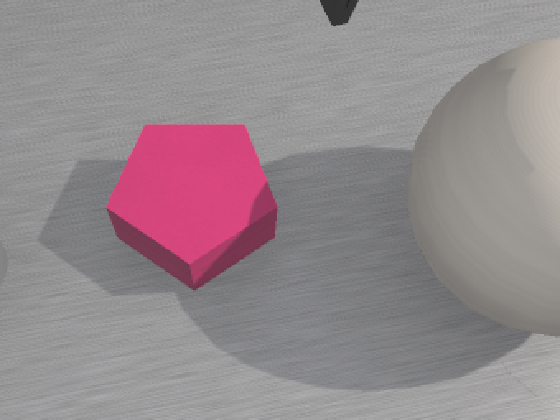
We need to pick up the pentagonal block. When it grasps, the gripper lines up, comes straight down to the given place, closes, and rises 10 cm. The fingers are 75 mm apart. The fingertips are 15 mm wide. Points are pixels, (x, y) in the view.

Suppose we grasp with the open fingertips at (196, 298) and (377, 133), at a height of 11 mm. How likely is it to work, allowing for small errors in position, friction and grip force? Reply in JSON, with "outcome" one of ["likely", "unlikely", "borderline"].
{"outcome": "borderline"}
